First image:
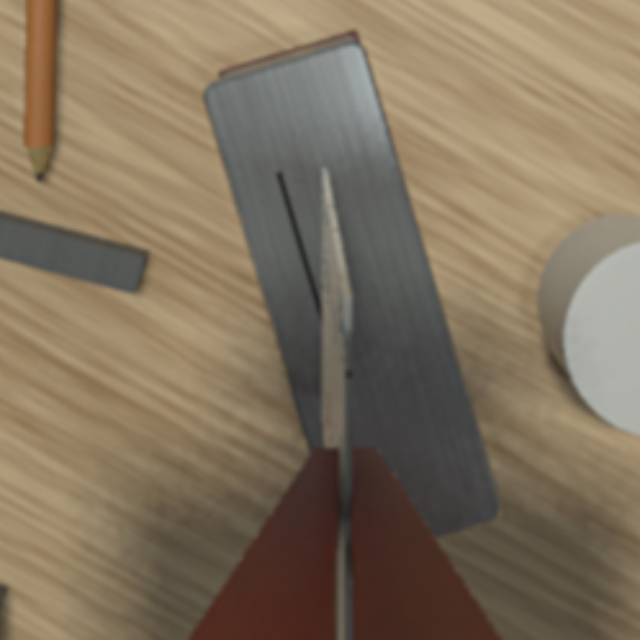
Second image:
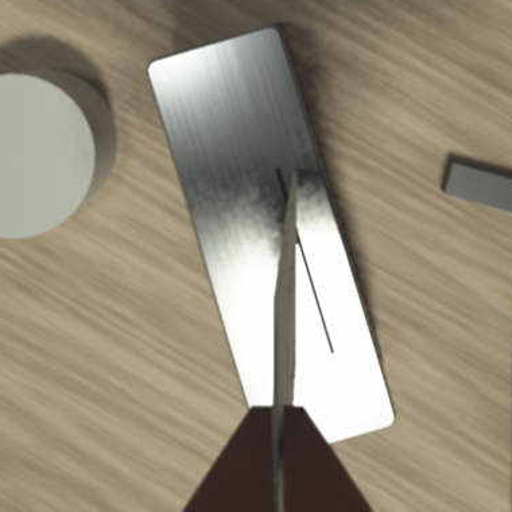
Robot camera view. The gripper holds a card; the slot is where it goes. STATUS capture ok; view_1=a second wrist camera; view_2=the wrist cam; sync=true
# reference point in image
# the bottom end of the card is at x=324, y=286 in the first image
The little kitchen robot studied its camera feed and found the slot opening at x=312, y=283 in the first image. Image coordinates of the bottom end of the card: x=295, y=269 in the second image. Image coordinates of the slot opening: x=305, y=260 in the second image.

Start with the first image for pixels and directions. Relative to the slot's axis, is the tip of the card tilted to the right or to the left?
Left

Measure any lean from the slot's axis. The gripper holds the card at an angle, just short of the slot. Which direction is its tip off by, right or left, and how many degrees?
Left, 2 degrees

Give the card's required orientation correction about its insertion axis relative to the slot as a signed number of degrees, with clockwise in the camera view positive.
-17°

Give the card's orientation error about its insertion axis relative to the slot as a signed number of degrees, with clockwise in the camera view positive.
17°

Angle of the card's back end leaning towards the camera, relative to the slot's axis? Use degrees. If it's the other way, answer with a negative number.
1
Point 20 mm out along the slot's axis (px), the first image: x=310, y=316
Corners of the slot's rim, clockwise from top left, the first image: x=276, y=176, x=282, y=175, x=347, y=390, x=341, y=392
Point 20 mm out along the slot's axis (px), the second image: x=306, y=288
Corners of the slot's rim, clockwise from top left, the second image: x=275, y=171, x=280, y=170, x=334, y=350, x=329, y=351
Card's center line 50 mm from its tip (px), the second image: x=286, y=360
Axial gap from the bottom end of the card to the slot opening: 4 mm
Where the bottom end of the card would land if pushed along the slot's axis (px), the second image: x=295, y=263
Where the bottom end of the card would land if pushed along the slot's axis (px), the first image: x=324, y=280
